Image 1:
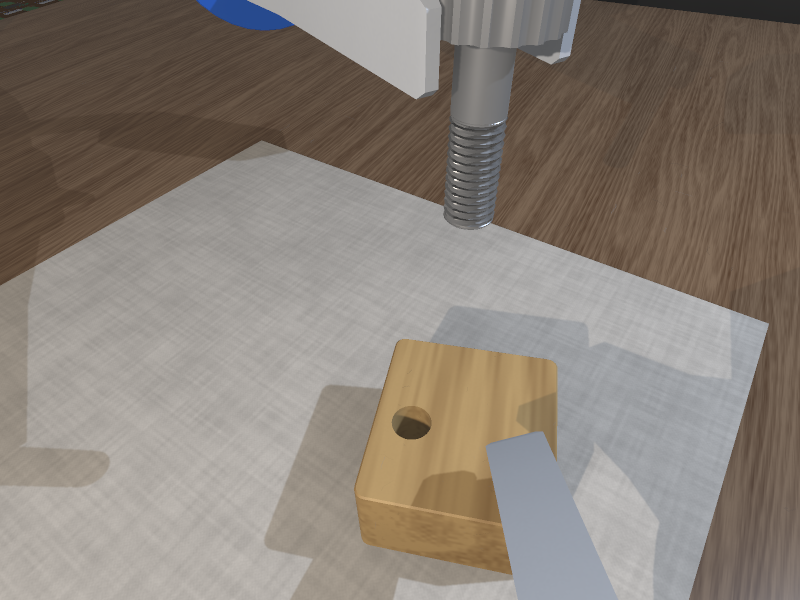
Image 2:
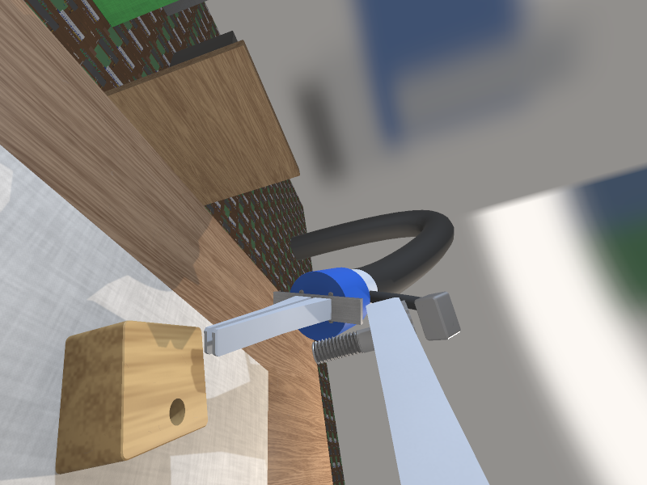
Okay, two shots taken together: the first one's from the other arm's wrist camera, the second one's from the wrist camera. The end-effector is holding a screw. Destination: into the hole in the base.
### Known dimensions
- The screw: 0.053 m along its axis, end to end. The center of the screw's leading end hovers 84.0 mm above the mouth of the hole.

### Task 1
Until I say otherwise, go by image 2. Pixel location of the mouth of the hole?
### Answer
(177, 411)
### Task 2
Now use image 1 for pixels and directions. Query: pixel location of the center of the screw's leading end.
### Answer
(468, 216)
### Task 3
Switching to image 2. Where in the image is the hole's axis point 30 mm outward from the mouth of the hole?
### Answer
(227, 400)
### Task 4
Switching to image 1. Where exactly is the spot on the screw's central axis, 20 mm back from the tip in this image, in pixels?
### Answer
(476, 135)
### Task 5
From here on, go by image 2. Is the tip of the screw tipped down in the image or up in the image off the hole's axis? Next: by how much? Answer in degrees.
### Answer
1° down
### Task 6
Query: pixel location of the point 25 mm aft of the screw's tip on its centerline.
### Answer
(360, 341)
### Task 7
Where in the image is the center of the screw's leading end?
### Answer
(315, 353)
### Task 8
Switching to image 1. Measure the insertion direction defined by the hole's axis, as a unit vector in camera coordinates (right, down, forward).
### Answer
[0.02, 0.73, 0.69]
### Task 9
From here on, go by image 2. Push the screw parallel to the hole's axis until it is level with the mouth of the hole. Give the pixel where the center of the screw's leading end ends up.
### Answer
(173, 386)
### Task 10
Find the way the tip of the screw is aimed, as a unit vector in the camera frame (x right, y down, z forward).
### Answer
[-0.94, 0.29, 0.15]
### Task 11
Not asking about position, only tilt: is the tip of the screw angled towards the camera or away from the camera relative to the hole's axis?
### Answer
away
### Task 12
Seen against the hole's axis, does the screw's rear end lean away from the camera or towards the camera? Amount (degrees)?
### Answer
2° towards
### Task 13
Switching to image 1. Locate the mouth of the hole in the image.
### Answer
(411, 422)
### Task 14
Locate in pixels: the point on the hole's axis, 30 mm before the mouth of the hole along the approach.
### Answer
(411, 365)
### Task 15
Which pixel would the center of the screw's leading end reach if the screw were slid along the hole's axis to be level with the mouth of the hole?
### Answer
(451, 422)
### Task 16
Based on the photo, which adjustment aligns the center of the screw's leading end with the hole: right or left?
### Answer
left
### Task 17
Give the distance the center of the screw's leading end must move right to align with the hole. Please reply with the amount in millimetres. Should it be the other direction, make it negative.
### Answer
-13
